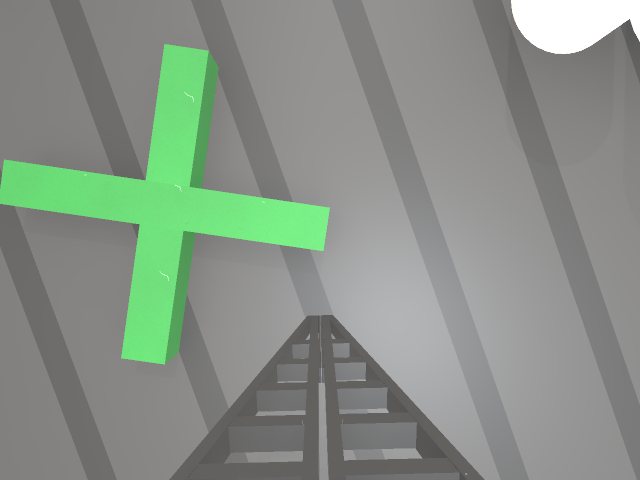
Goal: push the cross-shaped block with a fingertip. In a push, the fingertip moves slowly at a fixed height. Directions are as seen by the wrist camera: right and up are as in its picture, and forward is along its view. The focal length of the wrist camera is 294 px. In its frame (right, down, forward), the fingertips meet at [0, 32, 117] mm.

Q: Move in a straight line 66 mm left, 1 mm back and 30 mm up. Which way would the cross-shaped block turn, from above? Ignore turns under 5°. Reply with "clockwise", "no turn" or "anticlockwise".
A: clockwise

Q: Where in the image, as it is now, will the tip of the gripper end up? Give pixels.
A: [152, 245]

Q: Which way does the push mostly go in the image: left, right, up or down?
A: left

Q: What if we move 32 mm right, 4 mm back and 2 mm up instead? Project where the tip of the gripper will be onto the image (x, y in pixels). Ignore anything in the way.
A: [404, 316]

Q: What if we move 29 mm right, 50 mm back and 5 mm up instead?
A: [449, 359]

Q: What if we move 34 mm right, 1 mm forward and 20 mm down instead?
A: [405, 371]
